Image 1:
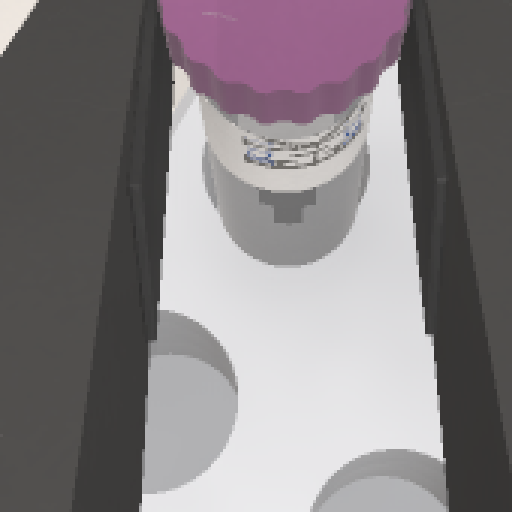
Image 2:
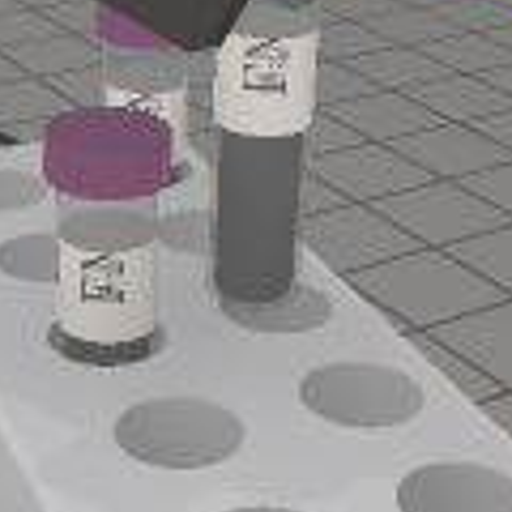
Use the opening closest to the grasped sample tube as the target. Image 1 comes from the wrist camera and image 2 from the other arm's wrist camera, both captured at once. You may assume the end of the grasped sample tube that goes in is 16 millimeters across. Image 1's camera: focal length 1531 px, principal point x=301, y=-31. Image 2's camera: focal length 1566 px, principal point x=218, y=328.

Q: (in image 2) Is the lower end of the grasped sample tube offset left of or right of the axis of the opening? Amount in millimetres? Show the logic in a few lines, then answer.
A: Lower end at x=252, y=290, opening at x=276, y=305
Gap along the axis ≈ 1.3 mm
Pushed straight in, it lands at x=252, y=297
Its miss has a component of 24.0 px left
Scale that way ≈ 5.79 px/mm
Offset = 24.0 / 5.79 = 4.1 mm
Final answer: left, 4.1 mm

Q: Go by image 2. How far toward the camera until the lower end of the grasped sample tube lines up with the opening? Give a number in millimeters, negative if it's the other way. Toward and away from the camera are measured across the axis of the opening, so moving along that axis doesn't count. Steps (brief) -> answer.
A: Image 2: lower end at x=252, y=290, opening at x=276, y=305
Image 1: lower end at x=288, y=199, opening at x=286, y=162
Let g be the gap along the axis, d the offset away from image 2's camera, and s the offset to the right in image 2
s ≈ -4.2 mm
In image 2 it looks 2.3 mm out along the axis: 0.88 g + 0.47 d = 2.3
In image 1 it looks 0.1 mm across the axis (right is positive): -0.84 d - 0.54 s = 0.1
Solving: g = 1.2 mm, d = 2.6 mm
Final answer: 2.6
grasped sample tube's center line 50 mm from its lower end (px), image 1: x=285, y=41
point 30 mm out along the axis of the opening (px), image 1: x=284, y=74
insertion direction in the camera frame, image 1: [0.00, 0.41, 0.91]
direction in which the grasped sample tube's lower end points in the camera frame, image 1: [0.00, 0.41, 0.91]
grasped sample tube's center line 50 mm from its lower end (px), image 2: x=268, y=9
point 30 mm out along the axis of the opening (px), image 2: x=286, y=143
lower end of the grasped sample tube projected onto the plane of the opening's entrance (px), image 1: x=288, y=202
